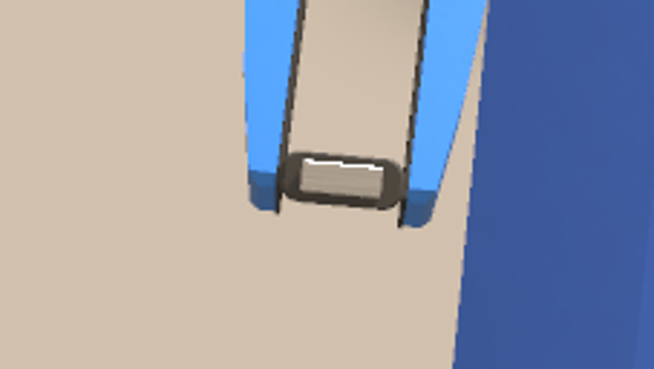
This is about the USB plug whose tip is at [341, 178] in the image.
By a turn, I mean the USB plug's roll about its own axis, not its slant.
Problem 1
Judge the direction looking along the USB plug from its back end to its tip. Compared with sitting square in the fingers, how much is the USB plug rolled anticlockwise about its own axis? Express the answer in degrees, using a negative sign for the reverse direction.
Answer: -1
